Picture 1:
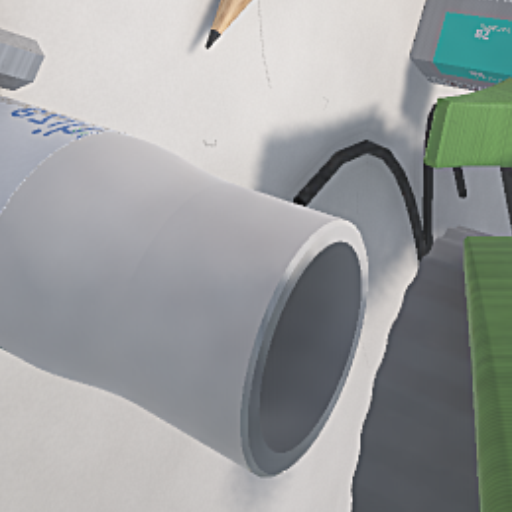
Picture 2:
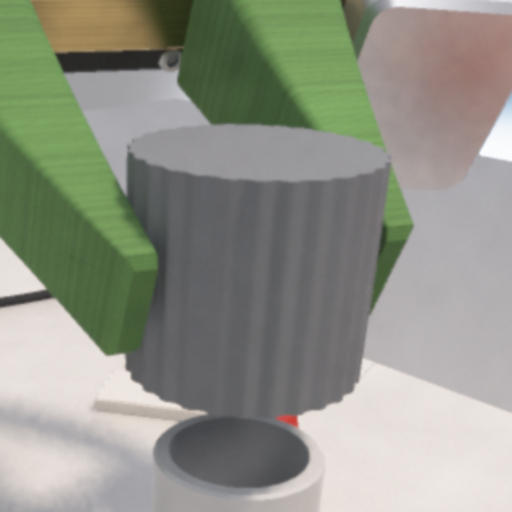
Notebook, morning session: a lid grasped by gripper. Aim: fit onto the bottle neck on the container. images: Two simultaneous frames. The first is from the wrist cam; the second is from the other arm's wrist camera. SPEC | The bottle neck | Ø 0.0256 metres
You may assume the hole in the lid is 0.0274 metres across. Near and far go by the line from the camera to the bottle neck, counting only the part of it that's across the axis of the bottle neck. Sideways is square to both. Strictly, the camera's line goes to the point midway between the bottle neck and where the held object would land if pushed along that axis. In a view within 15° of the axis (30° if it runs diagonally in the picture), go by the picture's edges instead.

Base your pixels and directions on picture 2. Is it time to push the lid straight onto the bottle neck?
Yes. It's lined up and straight, so push it straight on.

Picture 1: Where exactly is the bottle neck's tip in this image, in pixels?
[317, 340]

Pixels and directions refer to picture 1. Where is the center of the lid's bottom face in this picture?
[427, 397]

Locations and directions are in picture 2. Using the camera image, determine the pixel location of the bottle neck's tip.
[239, 450]

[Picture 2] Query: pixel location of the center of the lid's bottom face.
[241, 364]

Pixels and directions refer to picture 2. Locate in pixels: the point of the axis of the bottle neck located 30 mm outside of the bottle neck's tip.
[253, 254]

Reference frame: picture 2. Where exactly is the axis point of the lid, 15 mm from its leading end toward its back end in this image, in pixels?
[249, 261]

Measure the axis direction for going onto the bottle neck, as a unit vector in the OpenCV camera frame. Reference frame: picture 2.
[-0.02, 0.87, 0.48]

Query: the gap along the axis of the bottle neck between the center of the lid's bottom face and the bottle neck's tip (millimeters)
13.9

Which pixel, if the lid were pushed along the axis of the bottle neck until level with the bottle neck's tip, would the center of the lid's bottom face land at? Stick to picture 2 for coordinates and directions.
[235, 449]

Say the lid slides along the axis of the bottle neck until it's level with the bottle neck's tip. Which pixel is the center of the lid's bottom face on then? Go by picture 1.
[314, 347]
